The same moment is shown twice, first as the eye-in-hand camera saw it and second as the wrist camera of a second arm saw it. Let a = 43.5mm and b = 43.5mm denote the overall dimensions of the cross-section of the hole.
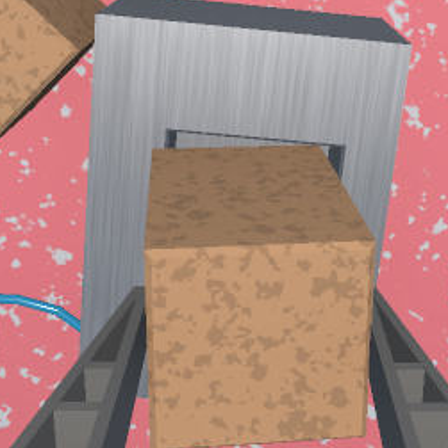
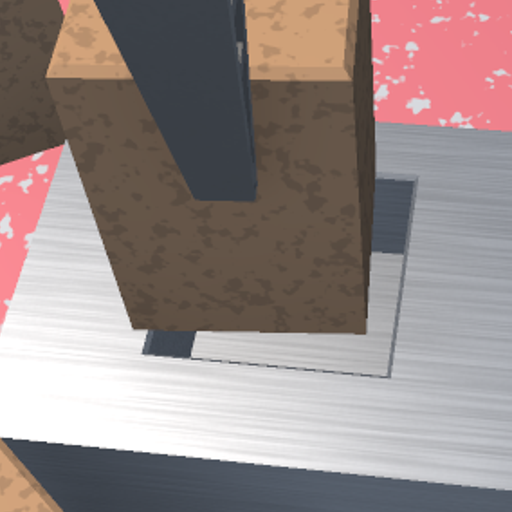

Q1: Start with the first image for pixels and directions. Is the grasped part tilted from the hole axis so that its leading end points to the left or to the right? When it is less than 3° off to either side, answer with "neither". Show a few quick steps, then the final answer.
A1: Leading end at (236, 222)
50 mm back along its center line: (257, 330)
If it were straight, that would be at (229, 328)
The difference has a component of 27.9 px to the right
At about 5.47 px/mm, that's 27.9 / 5.47 = 5.1 mm
Its back end leans asin(5.1 / 50) = 6° that way, so its leading end points to the left
=> Left
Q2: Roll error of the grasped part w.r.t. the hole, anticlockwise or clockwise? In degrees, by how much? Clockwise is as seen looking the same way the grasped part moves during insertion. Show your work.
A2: Across its leading end, its midline runs from (159, 224) to (311, 219)
Matched to the hole, that would run from (159, 218) to (310, 225)
So it's rolled about 5° anticlockwise
=> 5° anticlockwise
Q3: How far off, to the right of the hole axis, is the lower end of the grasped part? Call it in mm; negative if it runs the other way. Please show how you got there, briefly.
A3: Leading end at (236, 222), hole at (247, 221)
Gap along the axis ≈ 8.4 mm
Pushed straight in, it lands at (237, 209)
Its miss has a component of 11.1 px to the left
Scale that way ≈ 3.91 px/mm
Offset = 11.1 / 3.91 = 2.8 mm
=> -2.8
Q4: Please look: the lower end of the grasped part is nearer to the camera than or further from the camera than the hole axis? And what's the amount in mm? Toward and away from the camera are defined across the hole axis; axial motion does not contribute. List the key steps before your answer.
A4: The first image: leading end at (236, 222), hole at (247, 221)
The second image: leading end at (261, 247), hole at (285, 261)
Let g be the gap along the axis, d the offset away from the first image's camera, and s the offset to the right in the first image
s ≈ -2.8 mm
In the first image it looks 0.3 mm out along the axis: 0.39 g + 0.92 d + 0.02 s = 0.3
In the second image it looks 3.3 mm out along the axis: 0.57 g - 0.23 d + 0.79 s = 3.3
Solving: g = 8.4 mm, d = -3.2 mm
=> 3.2 mm nearer
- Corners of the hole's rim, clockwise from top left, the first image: (168, 132), (342, 148), (322, 304), (157, 290)
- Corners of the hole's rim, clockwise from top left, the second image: (196, 161), (414, 178), (386, 374), (146, 351)
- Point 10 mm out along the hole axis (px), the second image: (279, 229)
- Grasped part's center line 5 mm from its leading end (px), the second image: (258, 228)
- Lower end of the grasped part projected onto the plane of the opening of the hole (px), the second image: (267, 273)
